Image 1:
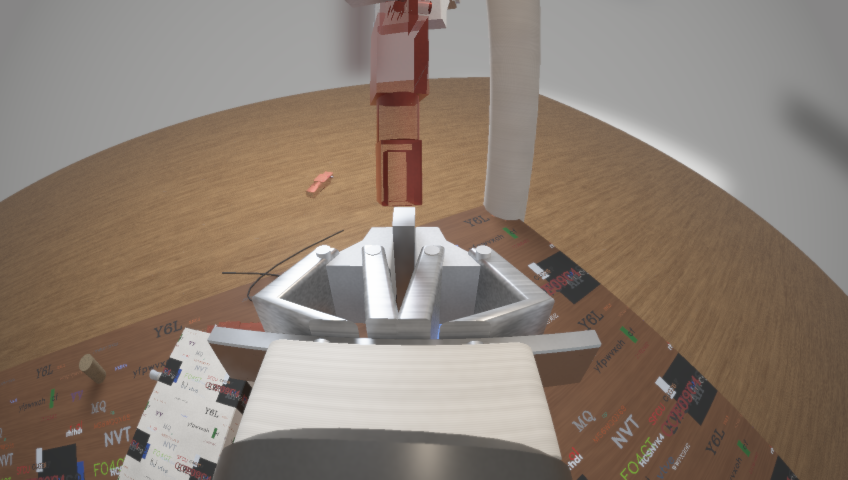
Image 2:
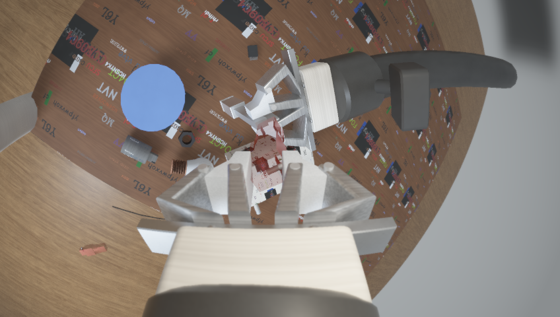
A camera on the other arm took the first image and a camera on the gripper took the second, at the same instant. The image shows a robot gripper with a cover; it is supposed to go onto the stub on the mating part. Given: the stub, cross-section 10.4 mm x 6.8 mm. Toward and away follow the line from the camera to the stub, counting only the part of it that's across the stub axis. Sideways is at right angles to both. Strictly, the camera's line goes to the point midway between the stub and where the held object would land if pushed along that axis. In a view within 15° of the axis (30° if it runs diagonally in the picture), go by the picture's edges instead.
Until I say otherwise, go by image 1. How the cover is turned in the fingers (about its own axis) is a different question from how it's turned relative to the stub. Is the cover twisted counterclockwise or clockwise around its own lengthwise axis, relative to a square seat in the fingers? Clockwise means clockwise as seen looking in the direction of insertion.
counterclockwise

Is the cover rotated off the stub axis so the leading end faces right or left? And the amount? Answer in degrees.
1° left

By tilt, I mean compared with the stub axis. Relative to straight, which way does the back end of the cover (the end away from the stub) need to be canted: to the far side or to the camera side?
Camera side

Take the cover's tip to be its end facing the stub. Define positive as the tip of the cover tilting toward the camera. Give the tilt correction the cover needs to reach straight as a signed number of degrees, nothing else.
-26

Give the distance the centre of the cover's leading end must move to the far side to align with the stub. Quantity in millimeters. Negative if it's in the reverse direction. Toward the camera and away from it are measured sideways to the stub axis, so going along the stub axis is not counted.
3

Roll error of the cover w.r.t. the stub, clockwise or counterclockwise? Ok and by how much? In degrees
14° counterclockwise

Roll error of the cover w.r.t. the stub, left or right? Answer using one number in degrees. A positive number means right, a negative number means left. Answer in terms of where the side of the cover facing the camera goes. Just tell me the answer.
14

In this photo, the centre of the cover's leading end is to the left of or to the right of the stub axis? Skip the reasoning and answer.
left

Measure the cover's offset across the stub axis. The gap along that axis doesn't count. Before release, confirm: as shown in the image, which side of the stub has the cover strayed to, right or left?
Left
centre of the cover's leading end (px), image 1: (398, 203)
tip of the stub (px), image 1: (404, 216)
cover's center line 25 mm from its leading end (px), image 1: (397, 119)
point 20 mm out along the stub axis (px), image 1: (402, 158)
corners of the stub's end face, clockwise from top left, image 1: (394, 207), (414, 207), (414, 226), (392, 226)
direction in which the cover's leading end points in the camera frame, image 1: [0.01, 0.98, 0.21]
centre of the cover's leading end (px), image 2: (269, 126)
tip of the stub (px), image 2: (261, 123)
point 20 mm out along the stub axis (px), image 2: (272, 130)
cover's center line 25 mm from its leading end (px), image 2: (268, 140)
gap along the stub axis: 7 mm
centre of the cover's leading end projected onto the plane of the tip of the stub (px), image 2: (265, 124)
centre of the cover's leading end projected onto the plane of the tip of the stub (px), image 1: (398, 222)

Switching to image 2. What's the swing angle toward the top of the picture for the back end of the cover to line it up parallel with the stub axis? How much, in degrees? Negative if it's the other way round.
21

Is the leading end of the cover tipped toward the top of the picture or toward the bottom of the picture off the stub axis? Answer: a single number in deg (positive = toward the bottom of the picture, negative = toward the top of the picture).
-21
